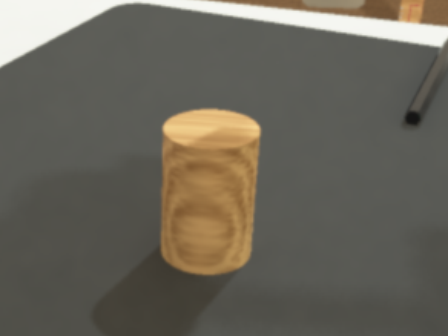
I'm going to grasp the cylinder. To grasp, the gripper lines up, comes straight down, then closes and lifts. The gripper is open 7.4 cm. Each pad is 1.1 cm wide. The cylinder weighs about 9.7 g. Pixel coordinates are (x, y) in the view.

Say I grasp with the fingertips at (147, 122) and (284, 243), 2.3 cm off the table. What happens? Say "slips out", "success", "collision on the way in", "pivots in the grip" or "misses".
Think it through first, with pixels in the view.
Way in: clear.
The fingers overlap it by 1.3 cm from their tips.
Width at the pads: 2.3 cm
Once gripped, the pads press on it head-on.
Weight: about 9.7 g
Center of mass: (208, 191), 0.1 cm horizontally from the middle of where it's gripped
The pads can hold that.
Answer: success
